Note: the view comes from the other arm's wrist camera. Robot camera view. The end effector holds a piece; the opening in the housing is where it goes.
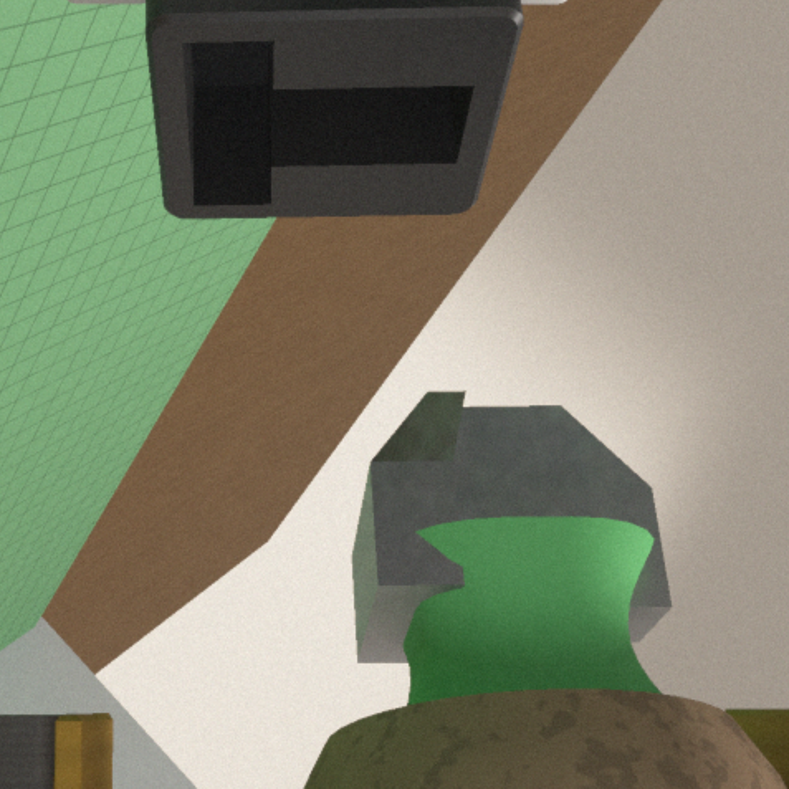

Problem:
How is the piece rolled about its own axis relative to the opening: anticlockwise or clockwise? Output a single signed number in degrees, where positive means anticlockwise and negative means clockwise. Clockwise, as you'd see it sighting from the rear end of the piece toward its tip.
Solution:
0
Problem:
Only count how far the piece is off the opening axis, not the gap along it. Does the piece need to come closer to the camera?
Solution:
Yes.
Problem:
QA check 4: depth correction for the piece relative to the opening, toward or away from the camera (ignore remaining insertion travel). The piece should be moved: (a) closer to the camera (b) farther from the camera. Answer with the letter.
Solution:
a
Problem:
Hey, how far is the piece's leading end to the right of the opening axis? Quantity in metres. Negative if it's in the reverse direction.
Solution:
0.0086
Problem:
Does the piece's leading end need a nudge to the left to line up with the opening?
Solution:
Yes
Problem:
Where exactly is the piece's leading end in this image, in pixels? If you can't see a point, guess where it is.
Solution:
[487, 418]
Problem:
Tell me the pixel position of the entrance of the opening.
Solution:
[326, 128]
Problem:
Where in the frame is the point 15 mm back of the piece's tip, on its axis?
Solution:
[513, 654]
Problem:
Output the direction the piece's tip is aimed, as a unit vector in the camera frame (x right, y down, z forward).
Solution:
[0.00, -0.87, 0.48]
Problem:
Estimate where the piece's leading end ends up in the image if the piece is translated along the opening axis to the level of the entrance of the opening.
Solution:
[463, 203]
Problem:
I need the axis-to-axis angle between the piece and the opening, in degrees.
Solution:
0
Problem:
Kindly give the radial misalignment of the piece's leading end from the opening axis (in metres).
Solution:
0.0136
